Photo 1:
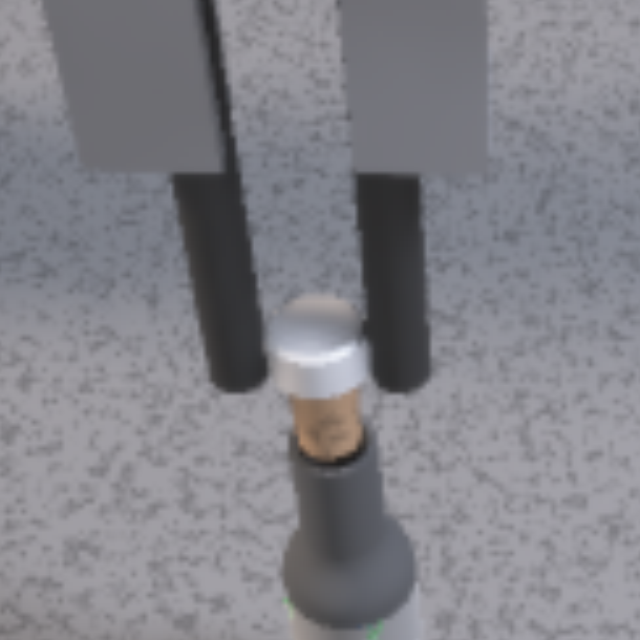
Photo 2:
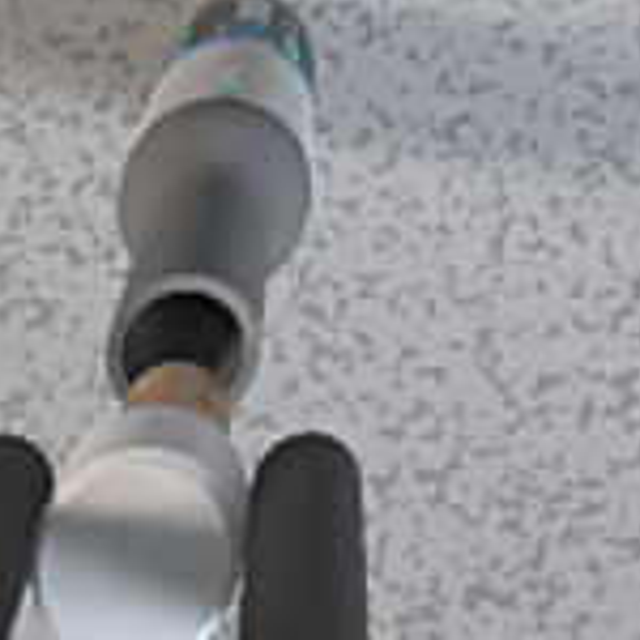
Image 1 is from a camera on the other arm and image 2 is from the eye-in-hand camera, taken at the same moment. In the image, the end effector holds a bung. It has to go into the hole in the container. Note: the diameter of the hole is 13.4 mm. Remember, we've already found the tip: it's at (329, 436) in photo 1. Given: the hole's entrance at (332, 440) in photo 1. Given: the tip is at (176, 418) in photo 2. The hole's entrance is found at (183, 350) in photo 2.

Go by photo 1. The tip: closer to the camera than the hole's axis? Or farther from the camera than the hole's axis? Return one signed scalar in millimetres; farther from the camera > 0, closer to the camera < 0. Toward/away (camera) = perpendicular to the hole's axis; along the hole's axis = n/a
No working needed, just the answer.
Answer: -3.9
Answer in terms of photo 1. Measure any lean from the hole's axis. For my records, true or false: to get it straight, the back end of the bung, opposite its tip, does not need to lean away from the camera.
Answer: True
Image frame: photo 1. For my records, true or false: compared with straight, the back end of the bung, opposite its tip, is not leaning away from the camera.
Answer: False
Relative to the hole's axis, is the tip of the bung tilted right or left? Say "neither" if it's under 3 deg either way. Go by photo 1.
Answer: neither
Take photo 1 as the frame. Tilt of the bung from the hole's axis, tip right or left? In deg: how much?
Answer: 0 deg
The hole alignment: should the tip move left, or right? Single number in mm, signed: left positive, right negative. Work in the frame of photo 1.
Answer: -0.4
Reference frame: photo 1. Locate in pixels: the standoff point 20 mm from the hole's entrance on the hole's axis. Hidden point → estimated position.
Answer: (323, 369)
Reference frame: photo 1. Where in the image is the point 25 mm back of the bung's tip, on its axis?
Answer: (316, 332)
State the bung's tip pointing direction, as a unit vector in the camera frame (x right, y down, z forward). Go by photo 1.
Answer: [-0.04, 0.70, 0.71]
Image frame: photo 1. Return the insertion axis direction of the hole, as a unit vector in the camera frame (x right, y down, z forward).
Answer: [-0.06, 0.61, 0.79]
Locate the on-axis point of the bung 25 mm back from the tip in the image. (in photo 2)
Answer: (138, 553)
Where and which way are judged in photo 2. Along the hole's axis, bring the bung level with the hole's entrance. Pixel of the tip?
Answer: (182, 386)
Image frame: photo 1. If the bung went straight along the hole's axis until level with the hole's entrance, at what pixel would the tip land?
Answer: (332, 457)
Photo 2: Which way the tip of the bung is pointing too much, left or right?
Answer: It points too much to the right.
